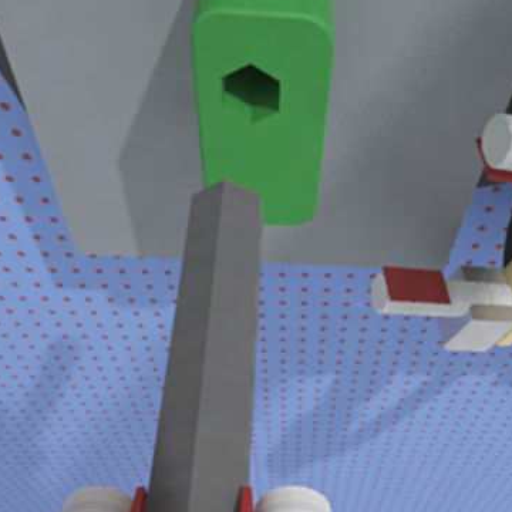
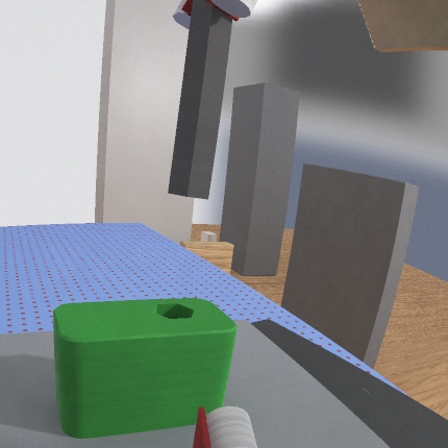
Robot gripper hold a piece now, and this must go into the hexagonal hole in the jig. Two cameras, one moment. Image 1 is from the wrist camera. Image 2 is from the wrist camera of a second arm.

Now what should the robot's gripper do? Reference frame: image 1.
Tilt the piece's tail end 3° away from the viewer, pivoting on its leading end. Turn it 4° clockwise, as seen from its tail end. Move the piece 2 mm to the right and 2 mm away from the viewer. Then slide it straight in.
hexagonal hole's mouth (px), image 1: [250, 95]
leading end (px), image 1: [228, 210]
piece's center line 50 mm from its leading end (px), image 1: [203, 458]
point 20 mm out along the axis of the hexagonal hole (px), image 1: [246, 158]
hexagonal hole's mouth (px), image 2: [173, 310]
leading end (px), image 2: [188, 195]
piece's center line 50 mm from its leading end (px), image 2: [209, 39]
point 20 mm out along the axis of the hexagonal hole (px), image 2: [179, 250]
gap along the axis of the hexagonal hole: 37 mm
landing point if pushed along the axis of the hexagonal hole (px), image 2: [177, 308]
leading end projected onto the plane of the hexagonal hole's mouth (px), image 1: [239, 84]

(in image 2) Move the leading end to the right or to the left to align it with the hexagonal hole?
left

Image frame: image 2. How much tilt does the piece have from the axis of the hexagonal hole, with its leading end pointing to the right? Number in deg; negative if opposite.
-3

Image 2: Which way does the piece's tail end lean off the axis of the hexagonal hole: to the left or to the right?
right
